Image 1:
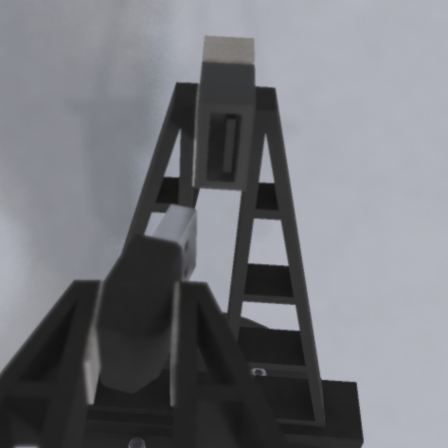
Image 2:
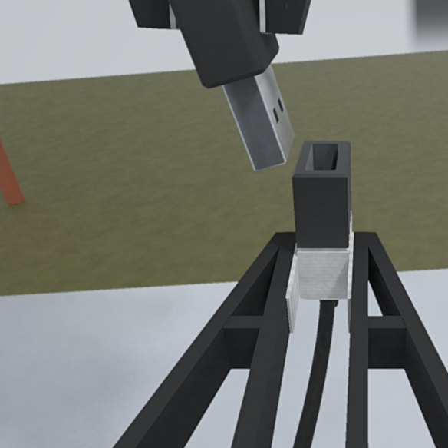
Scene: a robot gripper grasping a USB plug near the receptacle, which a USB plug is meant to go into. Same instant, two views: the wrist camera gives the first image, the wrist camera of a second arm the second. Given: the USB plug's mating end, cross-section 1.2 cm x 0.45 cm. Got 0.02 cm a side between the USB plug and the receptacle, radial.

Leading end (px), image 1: (184, 235)
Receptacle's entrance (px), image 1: (223, 148)
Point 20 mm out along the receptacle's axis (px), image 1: (220, 228)
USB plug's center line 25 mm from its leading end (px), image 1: (127, 340)
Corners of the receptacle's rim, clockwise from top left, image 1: (209, 112), (242, 114), (235, 182), (205, 180)
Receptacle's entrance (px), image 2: (323, 156)
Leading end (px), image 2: (276, 153)
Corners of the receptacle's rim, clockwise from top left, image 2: (311, 143), (339, 143), (335, 170), (304, 170)
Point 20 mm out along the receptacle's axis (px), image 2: (318, 29)
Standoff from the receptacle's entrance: 5.5 mm
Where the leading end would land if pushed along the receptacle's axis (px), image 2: (279, 189)
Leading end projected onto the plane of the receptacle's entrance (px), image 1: (186, 215)
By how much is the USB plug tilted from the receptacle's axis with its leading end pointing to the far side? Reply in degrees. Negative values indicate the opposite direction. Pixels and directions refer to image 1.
+1
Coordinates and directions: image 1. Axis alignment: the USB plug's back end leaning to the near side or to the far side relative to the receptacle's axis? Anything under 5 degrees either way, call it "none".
none
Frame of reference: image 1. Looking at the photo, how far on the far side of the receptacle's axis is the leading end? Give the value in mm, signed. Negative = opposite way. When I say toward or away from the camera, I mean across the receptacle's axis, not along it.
+13.6
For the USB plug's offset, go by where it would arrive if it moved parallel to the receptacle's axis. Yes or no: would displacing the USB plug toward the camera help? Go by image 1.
Yes
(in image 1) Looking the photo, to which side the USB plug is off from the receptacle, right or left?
Left
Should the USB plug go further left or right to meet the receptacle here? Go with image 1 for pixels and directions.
right
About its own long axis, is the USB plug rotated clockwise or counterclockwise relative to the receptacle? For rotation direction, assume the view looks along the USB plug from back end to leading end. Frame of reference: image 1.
Counterclockwise
